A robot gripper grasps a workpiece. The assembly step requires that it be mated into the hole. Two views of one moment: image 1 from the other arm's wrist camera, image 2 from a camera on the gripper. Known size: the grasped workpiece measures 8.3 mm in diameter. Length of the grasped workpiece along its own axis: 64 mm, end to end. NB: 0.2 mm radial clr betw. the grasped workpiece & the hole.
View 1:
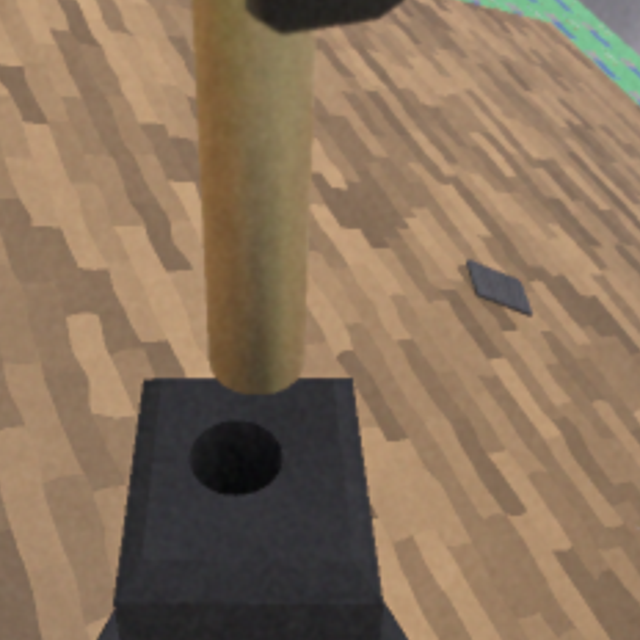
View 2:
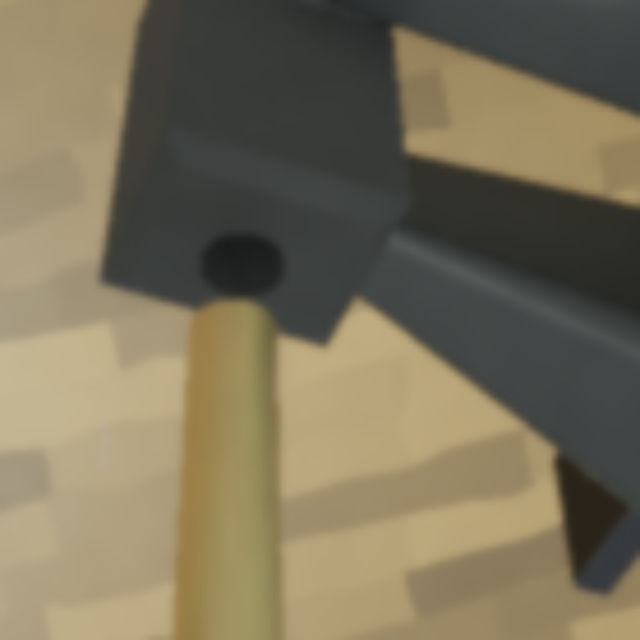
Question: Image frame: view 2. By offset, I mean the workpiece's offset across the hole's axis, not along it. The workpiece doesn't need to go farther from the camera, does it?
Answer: Yes, it does.
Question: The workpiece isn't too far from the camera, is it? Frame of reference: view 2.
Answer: No, it isn't.
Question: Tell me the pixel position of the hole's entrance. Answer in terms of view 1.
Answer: (235, 456)
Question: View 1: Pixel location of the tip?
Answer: (256, 358)
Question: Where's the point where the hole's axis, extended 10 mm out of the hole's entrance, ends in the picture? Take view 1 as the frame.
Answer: (233, 379)
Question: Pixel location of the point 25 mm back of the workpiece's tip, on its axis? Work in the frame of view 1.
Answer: (255, 106)
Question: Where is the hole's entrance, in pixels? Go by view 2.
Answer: (242, 265)
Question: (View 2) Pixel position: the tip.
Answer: (233, 333)
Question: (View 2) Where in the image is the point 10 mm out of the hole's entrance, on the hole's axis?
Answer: (239, 342)
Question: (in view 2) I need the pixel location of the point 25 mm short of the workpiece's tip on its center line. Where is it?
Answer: (228, 578)
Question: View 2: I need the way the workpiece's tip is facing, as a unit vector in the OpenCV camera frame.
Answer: [0.03, -0.54, 0.84]
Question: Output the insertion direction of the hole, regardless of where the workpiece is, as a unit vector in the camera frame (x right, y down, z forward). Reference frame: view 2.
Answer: [0.05, -0.54, 0.84]
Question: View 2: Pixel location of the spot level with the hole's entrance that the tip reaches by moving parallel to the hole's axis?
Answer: (236, 247)
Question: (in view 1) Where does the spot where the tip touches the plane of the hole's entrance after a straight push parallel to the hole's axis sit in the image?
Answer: (257, 444)
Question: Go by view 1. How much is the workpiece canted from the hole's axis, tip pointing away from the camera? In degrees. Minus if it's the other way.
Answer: 1
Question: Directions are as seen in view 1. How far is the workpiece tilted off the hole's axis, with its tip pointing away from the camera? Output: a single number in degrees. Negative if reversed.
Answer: 1
